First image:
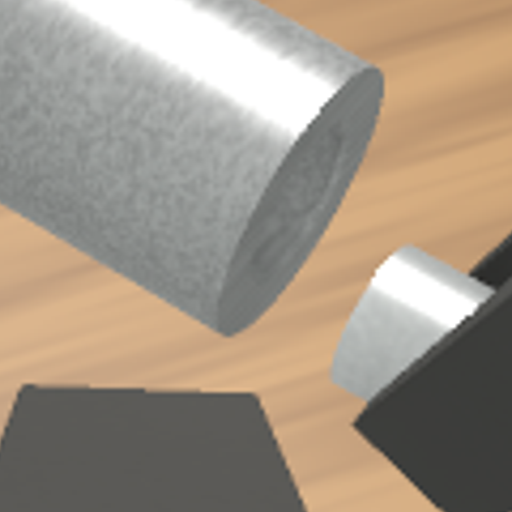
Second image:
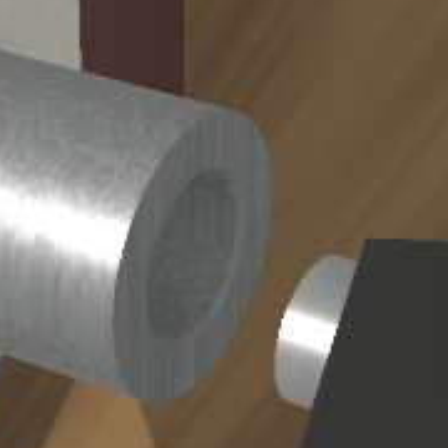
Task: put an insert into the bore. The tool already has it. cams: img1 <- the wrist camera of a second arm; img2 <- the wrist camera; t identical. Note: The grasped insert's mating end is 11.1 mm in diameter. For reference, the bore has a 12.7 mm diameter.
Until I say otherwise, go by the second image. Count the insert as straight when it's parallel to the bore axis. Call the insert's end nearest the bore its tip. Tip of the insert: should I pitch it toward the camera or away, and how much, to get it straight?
Toward, 1.6°

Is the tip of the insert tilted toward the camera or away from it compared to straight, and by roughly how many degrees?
Away from the camera, 1.6°

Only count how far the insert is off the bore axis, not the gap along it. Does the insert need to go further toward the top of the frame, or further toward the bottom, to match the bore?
Further toward the top

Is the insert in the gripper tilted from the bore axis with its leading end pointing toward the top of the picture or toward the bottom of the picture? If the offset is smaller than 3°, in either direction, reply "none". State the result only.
none

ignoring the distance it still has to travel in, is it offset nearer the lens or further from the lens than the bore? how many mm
further from the lens, 3.7 mm

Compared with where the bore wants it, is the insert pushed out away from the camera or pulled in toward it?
Pushed out
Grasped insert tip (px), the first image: [372, 314]
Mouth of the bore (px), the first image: [301, 204]
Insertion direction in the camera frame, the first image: [-0.81, -0.52, 0.26]
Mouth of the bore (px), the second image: [197, 258]
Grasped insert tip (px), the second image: [314, 328]
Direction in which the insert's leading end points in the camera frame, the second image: [-0.88, -0.26, 0.40]
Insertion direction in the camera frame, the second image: [-0.90, -0.24, 0.37]
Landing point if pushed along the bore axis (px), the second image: [209, 296]
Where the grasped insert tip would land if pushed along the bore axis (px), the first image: [267, 253]
